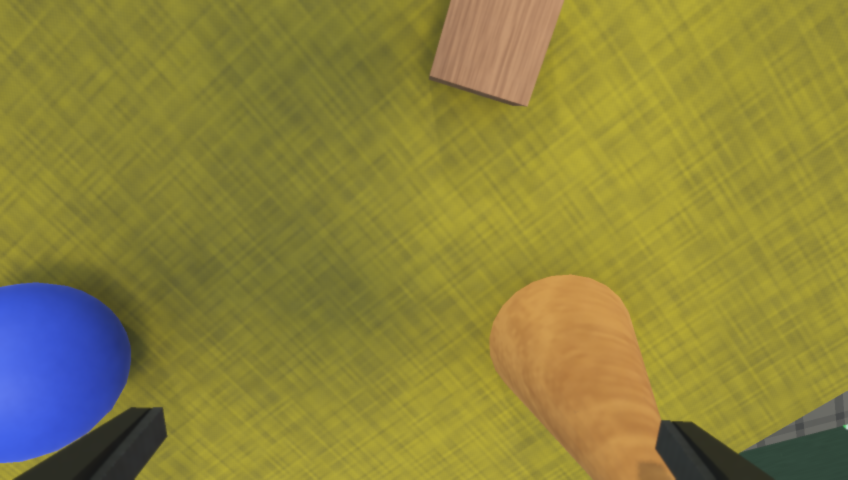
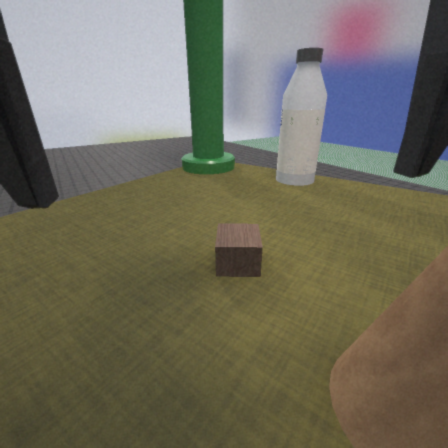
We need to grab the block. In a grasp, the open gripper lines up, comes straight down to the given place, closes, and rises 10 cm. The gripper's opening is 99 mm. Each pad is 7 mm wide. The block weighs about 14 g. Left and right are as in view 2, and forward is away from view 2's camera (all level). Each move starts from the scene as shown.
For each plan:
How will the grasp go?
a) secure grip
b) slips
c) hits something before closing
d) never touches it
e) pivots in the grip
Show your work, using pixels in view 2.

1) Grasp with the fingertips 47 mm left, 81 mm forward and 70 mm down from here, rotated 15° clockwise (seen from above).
Open fingertips: (97, 247) and (240, 249)
Their height above the table: 14 mm
Way in: a finger hits the block at (242, 236).
Answer: c

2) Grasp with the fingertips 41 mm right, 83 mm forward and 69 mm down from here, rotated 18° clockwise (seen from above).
Open fingertips: (223, 242) and (370, 248)
Their height above the table: 15 mm
Way in: a finger hits the block at (220, 235).
Answer: c
